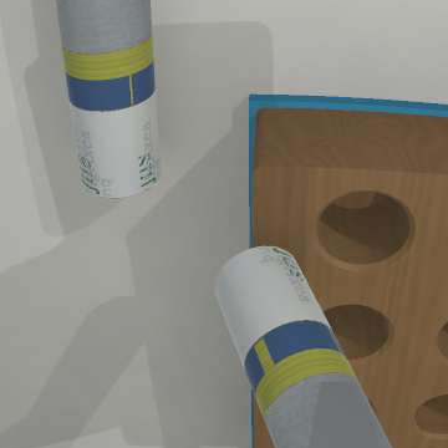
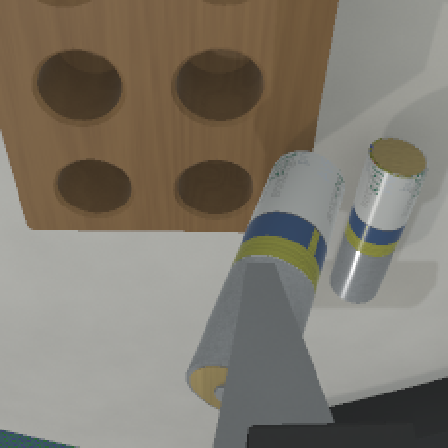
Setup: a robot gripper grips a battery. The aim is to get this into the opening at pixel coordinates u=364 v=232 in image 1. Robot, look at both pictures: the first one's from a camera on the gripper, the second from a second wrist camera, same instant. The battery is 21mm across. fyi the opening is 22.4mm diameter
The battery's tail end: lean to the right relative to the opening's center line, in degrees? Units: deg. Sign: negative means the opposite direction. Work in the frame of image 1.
19

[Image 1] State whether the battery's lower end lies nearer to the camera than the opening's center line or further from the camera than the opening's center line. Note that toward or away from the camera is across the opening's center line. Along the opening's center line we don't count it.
Further

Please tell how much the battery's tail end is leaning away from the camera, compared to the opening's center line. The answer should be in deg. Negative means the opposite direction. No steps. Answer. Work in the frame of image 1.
3

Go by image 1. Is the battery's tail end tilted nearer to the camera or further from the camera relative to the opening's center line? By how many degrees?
3° further
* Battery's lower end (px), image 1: (256, 279)
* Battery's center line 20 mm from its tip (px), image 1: (282, 337)
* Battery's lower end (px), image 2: (308, 180)
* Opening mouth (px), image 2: (215, 190)
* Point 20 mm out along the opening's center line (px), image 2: (216, 241)
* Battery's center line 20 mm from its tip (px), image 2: (291, 228)
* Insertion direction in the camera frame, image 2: [0.00, -0.80, 0.60]
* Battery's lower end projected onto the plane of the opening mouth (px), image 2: (305, 166)
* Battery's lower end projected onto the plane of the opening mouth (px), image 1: (256, 263)
